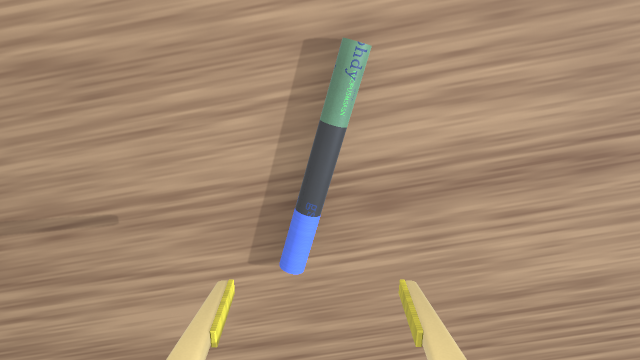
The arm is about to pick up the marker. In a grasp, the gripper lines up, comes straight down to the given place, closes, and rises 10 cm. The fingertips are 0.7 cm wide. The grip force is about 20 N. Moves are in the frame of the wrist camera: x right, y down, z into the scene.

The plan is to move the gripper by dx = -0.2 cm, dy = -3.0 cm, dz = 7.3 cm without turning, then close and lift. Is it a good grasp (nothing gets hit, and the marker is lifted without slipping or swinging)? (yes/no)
no
